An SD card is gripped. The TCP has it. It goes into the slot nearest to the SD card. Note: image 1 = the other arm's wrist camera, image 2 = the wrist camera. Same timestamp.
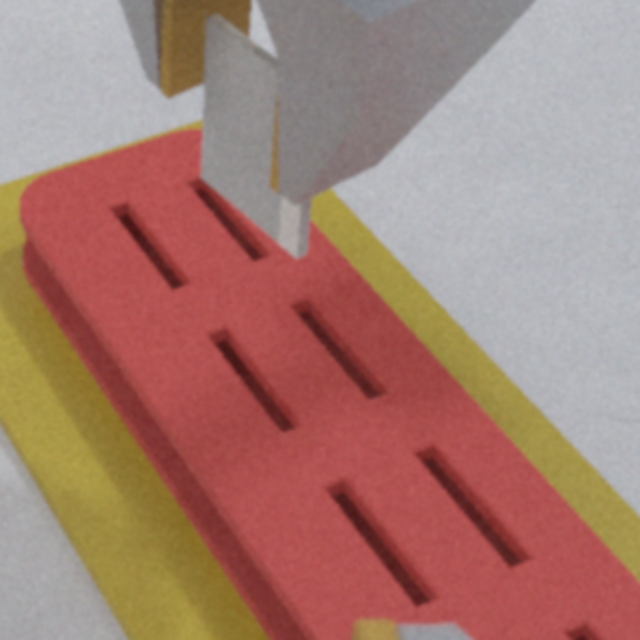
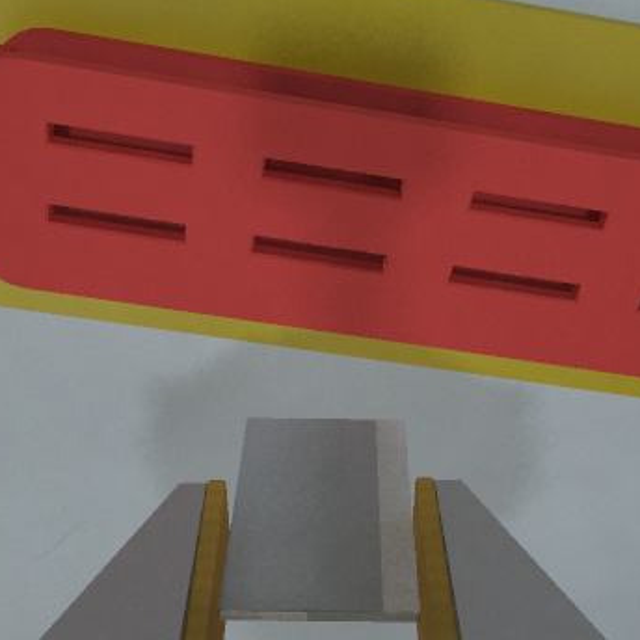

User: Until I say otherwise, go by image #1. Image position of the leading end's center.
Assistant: (252, 215)
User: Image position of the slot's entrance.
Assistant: (253, 377)
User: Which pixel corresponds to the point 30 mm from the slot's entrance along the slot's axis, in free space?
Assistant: (257, 246)
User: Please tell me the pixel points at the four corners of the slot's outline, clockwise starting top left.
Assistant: (207, 333), (226, 326), (302, 423), (282, 431)
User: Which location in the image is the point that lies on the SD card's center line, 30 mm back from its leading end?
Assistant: (260, 63)
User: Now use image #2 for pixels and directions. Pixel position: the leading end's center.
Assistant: (326, 422)
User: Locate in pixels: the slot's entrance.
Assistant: (319, 255)
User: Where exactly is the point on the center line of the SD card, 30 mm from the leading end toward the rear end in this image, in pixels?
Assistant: (319, 601)
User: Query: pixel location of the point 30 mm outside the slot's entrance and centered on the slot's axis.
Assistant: (311, 359)
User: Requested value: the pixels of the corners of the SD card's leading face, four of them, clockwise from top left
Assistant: (247, 416), (404, 418), (404, 429), (247, 427)
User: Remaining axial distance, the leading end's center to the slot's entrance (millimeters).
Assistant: 40.4 mm
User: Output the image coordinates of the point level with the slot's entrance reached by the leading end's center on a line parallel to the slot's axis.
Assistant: (333, 270)
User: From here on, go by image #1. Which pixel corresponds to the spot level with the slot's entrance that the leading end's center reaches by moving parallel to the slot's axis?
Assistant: (247, 395)
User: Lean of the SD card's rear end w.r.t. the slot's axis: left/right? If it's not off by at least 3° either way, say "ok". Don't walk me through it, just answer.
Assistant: ok
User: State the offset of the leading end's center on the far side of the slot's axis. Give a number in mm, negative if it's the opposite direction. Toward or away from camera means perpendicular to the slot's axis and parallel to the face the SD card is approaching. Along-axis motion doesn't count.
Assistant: -4.5
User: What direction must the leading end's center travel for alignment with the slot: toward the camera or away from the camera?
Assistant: Away
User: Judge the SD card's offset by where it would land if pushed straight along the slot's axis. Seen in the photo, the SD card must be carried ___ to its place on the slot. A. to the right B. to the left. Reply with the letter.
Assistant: A
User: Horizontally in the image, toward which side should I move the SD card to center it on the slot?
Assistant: The right.
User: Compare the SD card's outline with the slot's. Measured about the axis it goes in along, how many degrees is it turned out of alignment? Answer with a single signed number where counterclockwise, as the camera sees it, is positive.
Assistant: +8.9 degrees
